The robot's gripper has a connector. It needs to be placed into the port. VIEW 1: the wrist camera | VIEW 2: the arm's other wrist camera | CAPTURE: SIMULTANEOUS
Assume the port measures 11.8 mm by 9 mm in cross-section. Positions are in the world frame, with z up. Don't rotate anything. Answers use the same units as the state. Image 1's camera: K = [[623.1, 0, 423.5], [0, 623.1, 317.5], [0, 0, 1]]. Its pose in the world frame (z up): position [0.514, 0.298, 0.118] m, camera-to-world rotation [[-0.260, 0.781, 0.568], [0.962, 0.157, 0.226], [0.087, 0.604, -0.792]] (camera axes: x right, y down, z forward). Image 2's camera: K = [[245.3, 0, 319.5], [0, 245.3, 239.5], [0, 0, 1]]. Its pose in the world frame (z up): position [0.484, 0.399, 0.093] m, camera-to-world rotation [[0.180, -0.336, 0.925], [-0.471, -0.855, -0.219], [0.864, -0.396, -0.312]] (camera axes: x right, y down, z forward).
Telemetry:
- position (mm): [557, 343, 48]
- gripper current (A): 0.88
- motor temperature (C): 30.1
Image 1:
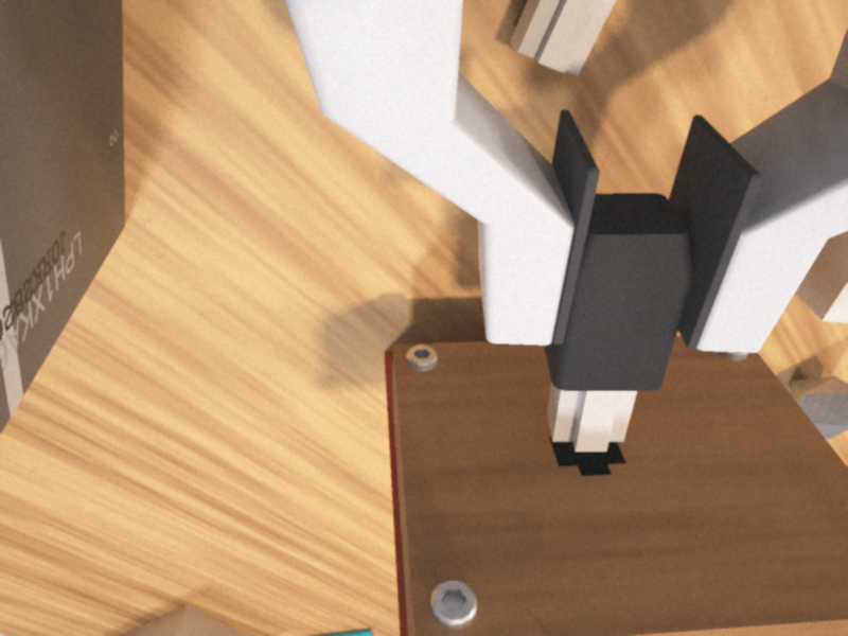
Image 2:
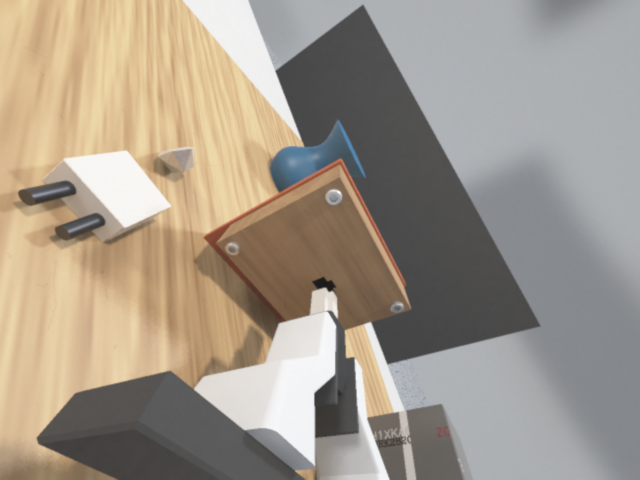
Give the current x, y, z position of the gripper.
[557, 343, 48]
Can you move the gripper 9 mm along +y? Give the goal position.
[557, 352, 48]
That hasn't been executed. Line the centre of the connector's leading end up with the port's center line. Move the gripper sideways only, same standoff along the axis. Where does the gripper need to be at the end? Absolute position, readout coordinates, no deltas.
[557, 344, 48]
